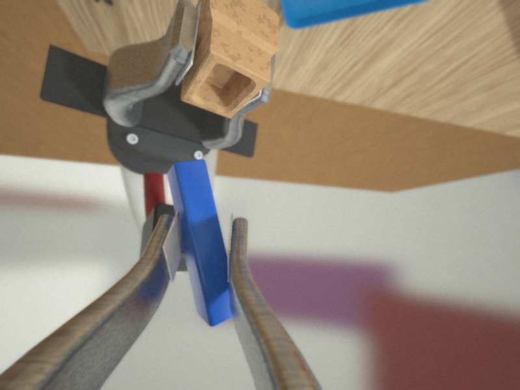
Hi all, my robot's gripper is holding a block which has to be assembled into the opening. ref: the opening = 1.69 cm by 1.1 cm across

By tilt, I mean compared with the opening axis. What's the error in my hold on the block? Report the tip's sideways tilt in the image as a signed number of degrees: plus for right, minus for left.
-17°
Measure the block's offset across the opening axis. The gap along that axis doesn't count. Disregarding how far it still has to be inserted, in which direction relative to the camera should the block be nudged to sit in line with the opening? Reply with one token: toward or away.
toward
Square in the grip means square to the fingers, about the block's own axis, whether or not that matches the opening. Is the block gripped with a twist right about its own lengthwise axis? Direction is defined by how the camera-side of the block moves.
Yes
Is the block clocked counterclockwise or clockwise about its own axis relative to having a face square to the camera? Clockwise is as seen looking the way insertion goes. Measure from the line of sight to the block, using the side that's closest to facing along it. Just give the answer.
Clockwise
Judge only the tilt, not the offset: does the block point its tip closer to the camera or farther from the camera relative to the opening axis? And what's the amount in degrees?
Closer, 5°
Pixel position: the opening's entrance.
(222, 92)
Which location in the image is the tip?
(185, 166)
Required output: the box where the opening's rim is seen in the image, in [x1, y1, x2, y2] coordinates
[194, 65, 253, 111]
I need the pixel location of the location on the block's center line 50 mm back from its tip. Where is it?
(217, 311)
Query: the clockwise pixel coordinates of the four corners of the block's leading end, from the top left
(174, 161), (206, 158), (193, 171), (165, 174)
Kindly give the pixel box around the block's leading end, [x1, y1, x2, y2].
[165, 158, 206, 174]
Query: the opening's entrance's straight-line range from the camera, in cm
7.4 cm
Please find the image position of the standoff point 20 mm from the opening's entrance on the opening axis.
(218, 155)
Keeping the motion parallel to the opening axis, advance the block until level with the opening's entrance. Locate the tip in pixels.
(189, 119)
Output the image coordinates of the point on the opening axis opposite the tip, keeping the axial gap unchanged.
(218, 149)
